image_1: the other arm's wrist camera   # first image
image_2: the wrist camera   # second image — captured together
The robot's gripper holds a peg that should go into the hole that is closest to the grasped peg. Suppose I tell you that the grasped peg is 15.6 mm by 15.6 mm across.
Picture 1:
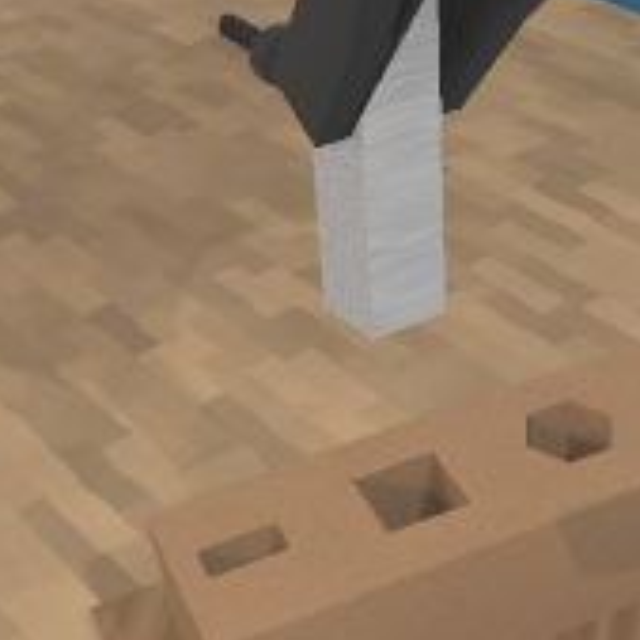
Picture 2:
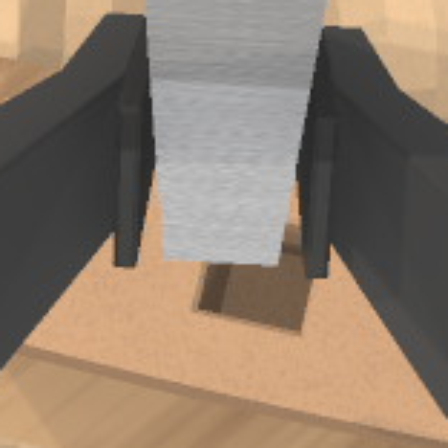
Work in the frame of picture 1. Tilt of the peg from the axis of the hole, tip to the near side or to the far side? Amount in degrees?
8° to the near side

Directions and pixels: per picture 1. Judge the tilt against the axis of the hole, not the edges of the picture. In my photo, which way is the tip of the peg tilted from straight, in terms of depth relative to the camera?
Toward the camera

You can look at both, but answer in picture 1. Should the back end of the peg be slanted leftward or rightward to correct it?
It should be slanted leftward.

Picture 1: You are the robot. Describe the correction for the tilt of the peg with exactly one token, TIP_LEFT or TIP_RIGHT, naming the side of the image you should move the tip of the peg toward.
TIP_RIGHT

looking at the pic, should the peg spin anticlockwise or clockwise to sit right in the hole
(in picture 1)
clockwise
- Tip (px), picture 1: (384, 310)
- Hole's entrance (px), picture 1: (411, 487)
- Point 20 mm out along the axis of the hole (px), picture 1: (405, 410)
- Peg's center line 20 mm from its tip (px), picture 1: (379, 207)
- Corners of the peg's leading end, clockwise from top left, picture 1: (324, 308), (395, 283), (445, 312), (373, 339)
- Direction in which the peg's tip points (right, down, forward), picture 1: [0.02, 0.76, 0.65]
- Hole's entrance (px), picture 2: (260, 268)
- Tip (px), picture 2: (223, 208)
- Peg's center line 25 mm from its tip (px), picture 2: (226, 147)
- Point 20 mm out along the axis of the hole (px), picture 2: (251, 246)
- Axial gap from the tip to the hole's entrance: 44 mm
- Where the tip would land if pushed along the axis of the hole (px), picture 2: (247, 264)
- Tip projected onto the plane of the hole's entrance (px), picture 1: (401, 490)

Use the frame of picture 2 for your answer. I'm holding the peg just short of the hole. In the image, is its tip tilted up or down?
Down

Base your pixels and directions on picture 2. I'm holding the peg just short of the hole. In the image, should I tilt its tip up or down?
Up
